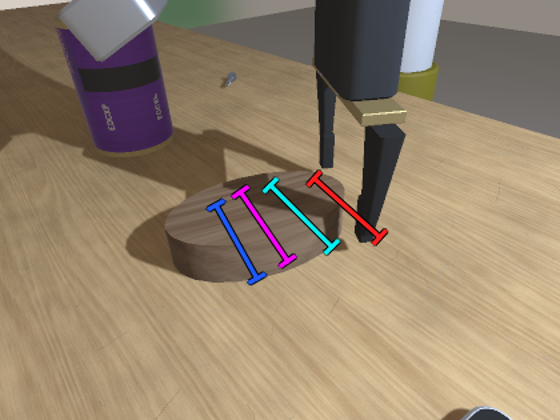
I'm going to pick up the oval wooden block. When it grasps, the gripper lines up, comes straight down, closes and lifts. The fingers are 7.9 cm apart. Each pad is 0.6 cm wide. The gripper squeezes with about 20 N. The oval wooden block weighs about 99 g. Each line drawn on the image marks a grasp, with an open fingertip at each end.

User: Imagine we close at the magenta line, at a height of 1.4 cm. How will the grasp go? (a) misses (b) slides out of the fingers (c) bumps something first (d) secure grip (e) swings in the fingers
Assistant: d
